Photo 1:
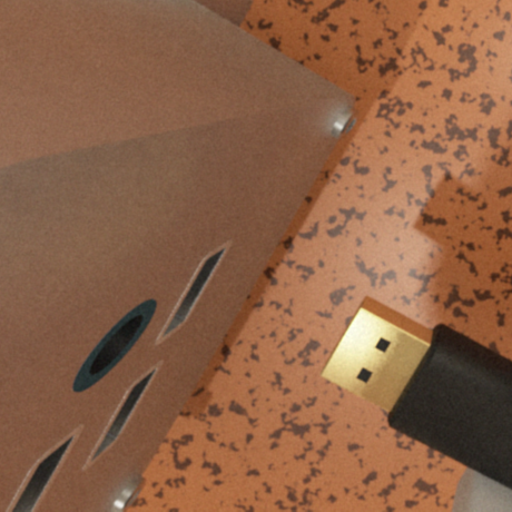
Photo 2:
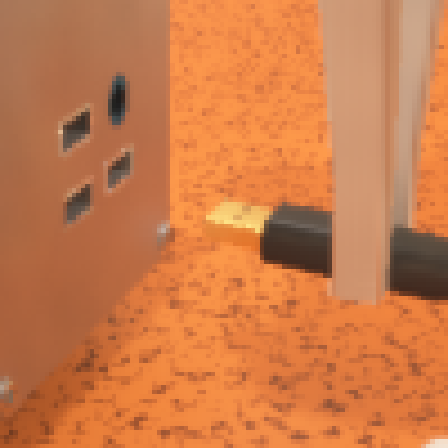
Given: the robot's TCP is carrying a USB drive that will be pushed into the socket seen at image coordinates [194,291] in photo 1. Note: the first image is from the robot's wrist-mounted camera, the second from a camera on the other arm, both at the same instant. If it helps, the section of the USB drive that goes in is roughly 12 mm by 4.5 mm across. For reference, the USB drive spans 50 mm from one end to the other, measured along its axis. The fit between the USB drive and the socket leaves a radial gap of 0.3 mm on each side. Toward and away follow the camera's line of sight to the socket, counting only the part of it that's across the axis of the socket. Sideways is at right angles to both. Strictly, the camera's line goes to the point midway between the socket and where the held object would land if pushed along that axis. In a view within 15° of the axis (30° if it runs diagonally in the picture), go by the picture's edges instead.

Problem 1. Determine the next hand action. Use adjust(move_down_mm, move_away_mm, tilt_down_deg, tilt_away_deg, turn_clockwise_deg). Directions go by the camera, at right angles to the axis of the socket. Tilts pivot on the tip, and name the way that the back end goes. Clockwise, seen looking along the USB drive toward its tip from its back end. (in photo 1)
adjust(4.8, -6.6, 3, -4, -1)
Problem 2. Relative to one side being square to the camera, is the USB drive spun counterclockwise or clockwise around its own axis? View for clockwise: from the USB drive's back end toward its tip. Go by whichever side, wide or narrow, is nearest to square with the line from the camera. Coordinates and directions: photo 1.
counterclockwise
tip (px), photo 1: (343, 334)
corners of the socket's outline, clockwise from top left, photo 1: (206, 258), (227, 246), (184, 321), (160, 338)
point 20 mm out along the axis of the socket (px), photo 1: (321, 366)
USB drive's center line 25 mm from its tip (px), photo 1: (486, 410)
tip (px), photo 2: (213, 218)
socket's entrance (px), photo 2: (119, 169)
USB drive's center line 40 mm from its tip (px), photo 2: (410, 262)
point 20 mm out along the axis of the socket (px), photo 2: (213, 181)
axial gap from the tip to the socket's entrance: 20 mm
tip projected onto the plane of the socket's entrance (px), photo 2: (121, 206)
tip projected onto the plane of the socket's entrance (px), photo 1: (228, 266)
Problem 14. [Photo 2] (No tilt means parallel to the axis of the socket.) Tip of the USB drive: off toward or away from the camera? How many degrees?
Toward, 2°
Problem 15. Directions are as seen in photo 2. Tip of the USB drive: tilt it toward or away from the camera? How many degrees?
Away, 2°
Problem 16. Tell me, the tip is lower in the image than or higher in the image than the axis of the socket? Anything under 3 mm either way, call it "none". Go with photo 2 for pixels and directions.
lower
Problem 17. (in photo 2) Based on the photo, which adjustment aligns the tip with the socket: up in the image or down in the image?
up
